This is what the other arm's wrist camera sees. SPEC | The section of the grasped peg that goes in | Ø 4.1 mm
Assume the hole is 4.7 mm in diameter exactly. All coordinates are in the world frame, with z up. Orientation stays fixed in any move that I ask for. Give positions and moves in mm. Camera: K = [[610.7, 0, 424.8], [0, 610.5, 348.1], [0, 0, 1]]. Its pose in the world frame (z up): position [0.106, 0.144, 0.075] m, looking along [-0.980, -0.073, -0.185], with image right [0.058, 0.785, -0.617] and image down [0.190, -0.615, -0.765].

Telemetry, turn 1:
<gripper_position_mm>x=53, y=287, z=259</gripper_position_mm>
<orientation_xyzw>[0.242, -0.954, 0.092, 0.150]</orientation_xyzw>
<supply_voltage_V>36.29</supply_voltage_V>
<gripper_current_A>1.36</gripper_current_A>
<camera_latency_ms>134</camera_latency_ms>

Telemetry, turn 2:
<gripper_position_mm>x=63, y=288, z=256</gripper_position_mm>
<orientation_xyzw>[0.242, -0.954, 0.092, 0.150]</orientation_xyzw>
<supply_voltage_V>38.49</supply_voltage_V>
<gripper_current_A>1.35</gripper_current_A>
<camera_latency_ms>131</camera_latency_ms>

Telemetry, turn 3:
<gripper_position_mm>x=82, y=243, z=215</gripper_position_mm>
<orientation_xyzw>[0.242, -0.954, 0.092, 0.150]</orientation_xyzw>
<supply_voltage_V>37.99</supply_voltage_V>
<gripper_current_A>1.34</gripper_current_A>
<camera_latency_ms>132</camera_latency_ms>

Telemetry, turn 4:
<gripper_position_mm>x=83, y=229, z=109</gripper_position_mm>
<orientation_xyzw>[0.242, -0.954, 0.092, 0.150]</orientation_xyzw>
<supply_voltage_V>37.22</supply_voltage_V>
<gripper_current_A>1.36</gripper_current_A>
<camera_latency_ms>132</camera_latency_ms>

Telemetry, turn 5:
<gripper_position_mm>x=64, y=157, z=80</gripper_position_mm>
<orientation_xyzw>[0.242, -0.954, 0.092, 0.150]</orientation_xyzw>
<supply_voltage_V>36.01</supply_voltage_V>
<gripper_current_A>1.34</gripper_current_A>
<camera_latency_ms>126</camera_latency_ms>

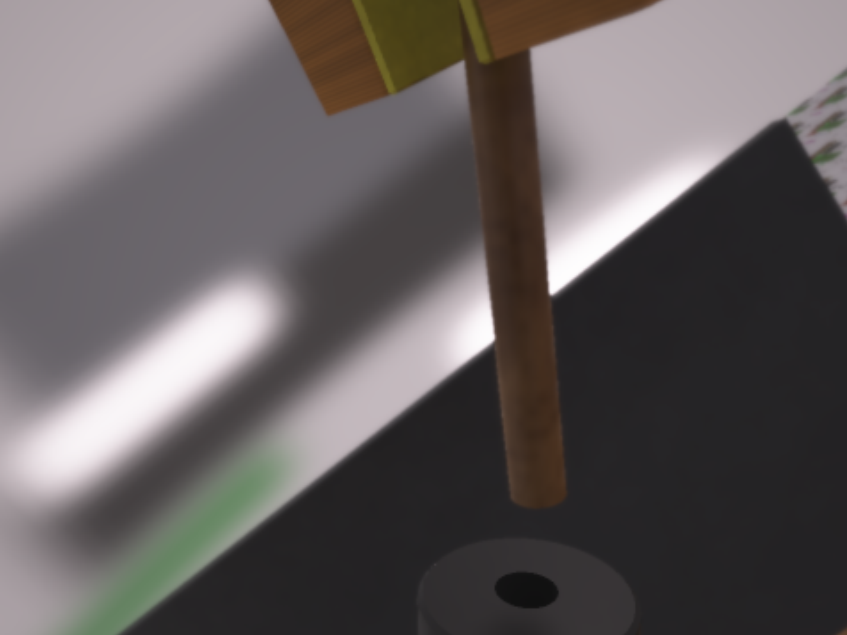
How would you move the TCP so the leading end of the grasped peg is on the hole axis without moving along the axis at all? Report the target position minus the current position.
x=1, y=-1, z=1
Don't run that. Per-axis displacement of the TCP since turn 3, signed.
x=-18, y=-86, z=-135
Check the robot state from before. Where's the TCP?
x=64, y=157, z=80
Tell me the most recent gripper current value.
1.34 A
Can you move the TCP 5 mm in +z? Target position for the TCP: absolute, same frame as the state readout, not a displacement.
x=64, y=157, z=85
